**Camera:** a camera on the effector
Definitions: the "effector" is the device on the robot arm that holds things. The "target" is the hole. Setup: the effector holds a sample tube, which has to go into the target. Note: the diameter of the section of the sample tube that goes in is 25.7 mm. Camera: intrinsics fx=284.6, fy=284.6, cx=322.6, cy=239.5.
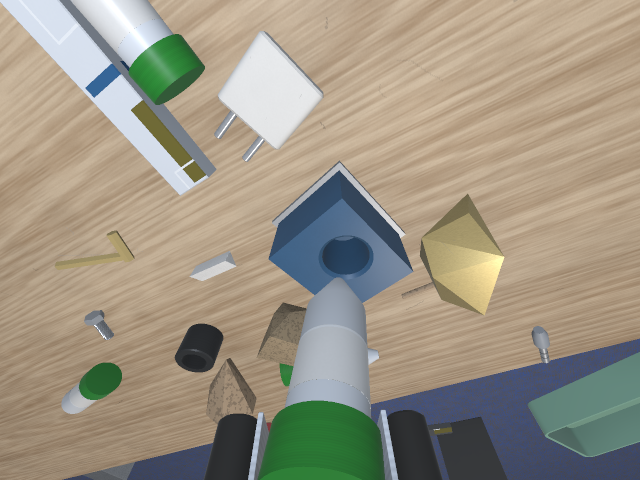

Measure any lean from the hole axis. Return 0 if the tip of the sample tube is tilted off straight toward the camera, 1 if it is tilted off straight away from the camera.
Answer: 1

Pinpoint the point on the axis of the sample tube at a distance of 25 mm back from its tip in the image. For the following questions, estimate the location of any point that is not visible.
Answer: (335, 316)

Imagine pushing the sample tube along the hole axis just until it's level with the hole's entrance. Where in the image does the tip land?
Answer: (337, 259)

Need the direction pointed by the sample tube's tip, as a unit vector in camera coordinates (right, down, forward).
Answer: [0.10, -0.45, 0.89]

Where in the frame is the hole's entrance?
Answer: (346, 258)

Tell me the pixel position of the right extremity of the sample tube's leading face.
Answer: (344, 282)

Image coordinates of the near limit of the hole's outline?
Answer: (344, 238)

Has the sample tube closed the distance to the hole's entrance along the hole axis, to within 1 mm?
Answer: no

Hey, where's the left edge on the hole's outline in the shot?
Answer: (322, 260)

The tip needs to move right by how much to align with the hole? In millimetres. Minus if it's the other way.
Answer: 4.9
